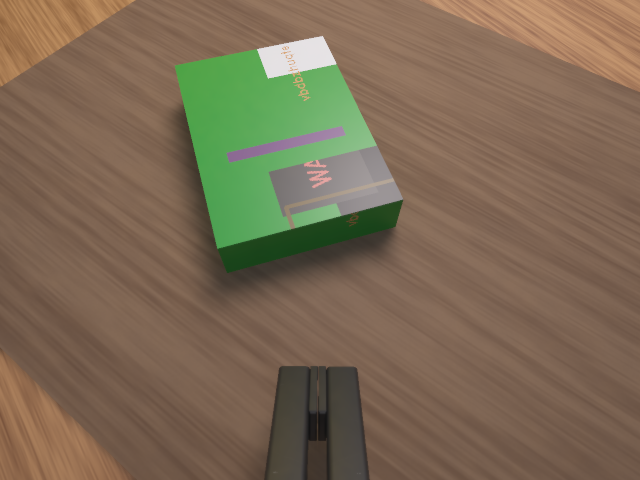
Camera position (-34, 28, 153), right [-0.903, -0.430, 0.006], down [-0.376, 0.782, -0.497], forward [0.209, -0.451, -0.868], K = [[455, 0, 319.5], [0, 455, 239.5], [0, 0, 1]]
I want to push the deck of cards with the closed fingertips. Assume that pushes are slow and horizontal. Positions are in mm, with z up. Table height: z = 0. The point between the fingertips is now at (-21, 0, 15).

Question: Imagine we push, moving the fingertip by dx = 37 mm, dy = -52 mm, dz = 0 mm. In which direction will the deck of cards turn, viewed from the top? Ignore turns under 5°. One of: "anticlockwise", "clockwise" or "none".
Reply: none
